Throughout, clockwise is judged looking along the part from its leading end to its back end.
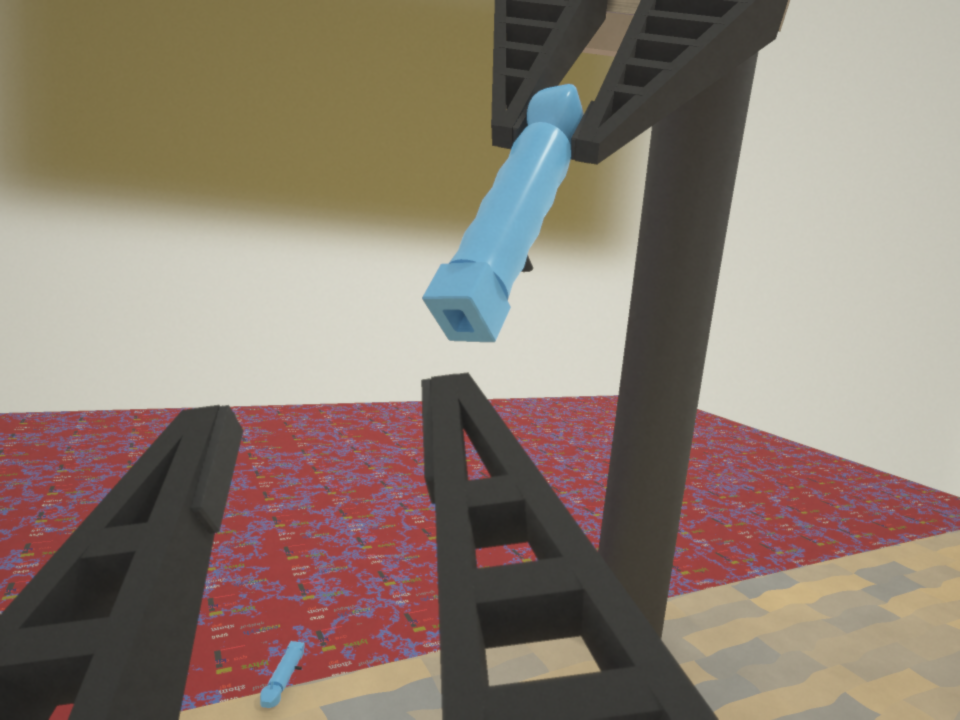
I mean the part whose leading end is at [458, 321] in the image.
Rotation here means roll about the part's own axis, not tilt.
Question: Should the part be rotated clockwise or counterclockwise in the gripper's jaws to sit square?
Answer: Clockwise

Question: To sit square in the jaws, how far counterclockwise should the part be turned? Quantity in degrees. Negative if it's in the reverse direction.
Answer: -20
